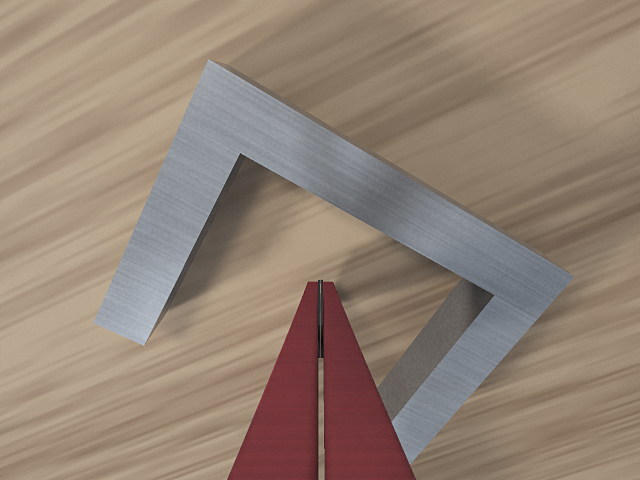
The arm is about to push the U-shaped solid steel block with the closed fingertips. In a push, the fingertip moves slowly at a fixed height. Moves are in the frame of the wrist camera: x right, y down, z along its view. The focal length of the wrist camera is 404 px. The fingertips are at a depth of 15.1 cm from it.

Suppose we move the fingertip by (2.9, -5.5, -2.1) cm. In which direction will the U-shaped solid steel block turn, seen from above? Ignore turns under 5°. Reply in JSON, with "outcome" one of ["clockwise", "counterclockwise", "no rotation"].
{"outcome": "no rotation"}
